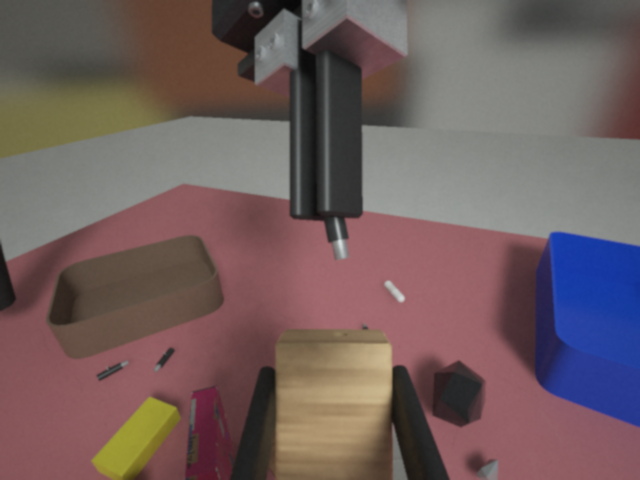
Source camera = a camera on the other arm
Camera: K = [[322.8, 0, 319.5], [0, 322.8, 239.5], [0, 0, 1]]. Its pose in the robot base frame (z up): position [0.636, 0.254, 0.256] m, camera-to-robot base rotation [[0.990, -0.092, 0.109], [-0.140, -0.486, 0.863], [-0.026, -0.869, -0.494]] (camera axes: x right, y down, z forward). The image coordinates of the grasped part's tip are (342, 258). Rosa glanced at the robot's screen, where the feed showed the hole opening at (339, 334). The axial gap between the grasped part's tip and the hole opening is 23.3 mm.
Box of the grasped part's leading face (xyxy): [334, 257, 349, 260]
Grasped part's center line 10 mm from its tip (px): (335, 227)
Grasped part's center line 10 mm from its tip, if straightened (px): (342, 226)
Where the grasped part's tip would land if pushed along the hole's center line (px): (342, 335)
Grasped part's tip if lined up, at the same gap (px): (338, 258)

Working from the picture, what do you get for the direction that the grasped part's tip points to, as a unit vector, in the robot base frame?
[0.09, -0.56, -0.82]

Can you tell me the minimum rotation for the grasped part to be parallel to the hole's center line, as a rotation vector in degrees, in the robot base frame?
[4, 9, -6]

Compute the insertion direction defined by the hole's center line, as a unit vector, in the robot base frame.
[-0.09, -0.51, -0.86]

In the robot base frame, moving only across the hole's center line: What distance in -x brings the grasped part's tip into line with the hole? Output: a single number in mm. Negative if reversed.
+0.8

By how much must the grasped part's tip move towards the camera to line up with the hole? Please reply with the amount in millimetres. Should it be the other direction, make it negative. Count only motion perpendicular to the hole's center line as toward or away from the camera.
-1.0

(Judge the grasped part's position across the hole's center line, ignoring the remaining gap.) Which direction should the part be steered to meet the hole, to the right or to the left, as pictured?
It should be steered to the left.

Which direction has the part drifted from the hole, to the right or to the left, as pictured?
It has drifted to the right.

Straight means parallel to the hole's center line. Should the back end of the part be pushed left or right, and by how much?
Right, 11°

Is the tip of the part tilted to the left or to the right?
The tip is tilted to the right.
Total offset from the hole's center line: 1.5 mm
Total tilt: 11°
